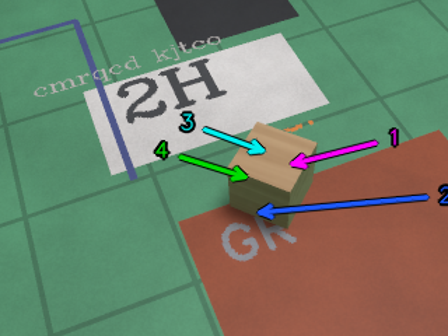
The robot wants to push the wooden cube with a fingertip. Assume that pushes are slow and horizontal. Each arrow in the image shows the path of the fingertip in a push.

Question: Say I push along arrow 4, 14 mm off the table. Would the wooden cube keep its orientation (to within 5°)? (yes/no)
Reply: no

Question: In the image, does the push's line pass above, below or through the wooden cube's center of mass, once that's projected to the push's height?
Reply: Below it
